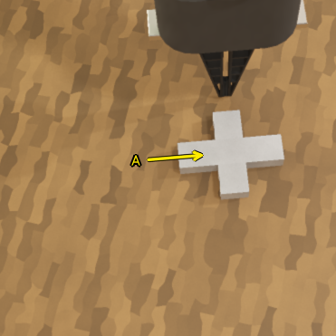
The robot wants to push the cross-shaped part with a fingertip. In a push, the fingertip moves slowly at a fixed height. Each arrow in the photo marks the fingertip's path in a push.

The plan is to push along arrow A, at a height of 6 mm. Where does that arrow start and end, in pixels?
From [148, 159] to [201, 155]

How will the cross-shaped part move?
It slides along with almost no turn.
